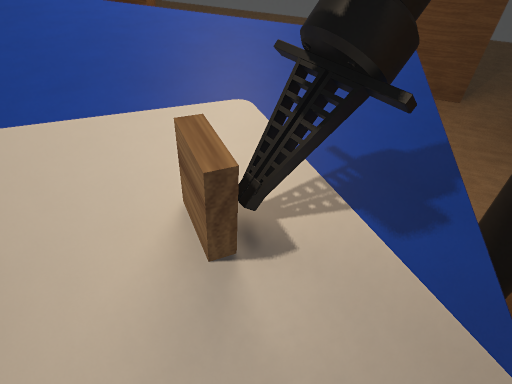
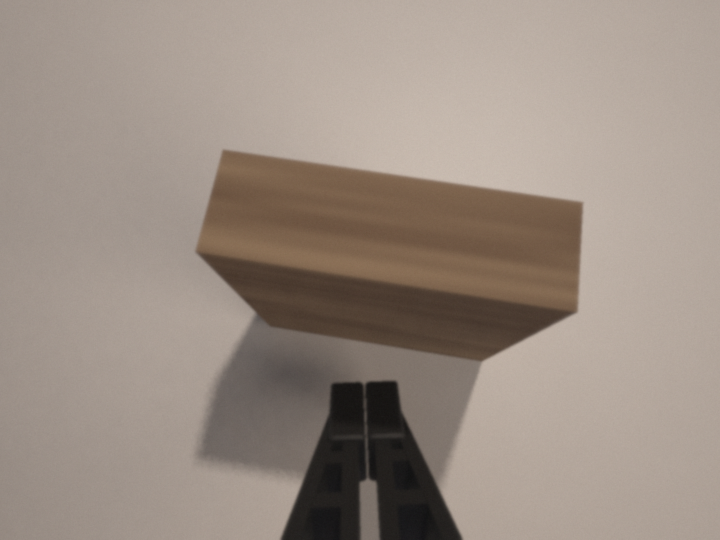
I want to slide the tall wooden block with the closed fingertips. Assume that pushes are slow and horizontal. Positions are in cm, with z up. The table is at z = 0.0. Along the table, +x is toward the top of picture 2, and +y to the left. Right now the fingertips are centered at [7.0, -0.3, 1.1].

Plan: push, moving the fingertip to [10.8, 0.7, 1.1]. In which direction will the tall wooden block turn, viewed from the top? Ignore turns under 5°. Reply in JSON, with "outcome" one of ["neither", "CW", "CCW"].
{"outcome": "CW"}
